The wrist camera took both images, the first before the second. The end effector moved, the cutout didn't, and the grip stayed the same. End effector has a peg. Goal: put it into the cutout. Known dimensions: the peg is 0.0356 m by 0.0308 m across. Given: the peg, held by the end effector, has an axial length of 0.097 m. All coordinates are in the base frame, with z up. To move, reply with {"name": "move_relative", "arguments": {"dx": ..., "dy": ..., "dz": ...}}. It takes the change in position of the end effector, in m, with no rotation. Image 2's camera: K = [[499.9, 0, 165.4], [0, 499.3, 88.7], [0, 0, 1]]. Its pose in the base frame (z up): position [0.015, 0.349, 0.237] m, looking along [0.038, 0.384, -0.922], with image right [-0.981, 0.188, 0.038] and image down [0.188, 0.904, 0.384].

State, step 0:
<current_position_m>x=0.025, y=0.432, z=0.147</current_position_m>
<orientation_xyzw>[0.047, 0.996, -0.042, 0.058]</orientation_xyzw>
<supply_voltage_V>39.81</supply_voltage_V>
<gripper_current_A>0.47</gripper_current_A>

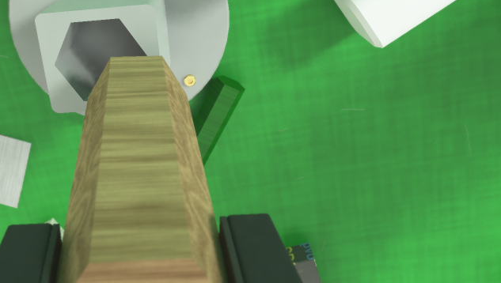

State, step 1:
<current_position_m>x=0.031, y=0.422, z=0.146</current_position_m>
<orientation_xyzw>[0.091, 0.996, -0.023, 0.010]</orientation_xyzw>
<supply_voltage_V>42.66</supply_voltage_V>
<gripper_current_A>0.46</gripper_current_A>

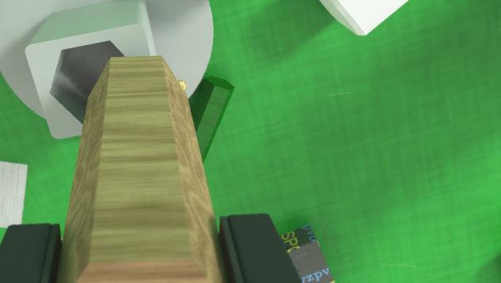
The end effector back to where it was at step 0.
{"name": "move_relative", "arguments": {"dx": -0.006, "dy": 0.010, "dz": 0.001}}
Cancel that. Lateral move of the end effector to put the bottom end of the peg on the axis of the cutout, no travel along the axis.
{"name": "move_relative", "arguments": {"dx": 0.015, "dy": -0.004, "dz": 0.000}}
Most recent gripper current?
0.46 A
